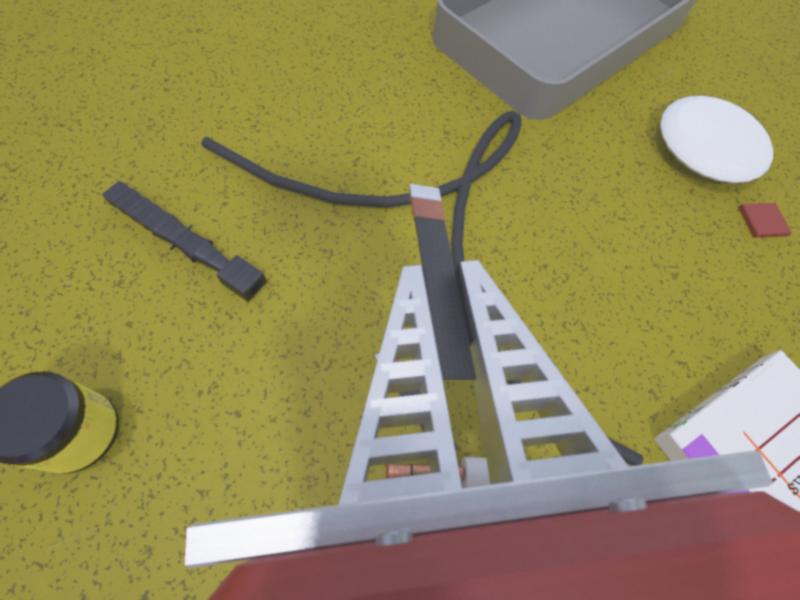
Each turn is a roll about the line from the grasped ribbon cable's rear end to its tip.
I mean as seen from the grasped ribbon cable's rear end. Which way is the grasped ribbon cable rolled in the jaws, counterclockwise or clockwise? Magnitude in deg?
clockwise, 18.2 degrees

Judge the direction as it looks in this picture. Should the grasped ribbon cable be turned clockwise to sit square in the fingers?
no

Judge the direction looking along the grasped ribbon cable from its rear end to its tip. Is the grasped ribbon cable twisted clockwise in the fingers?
yes
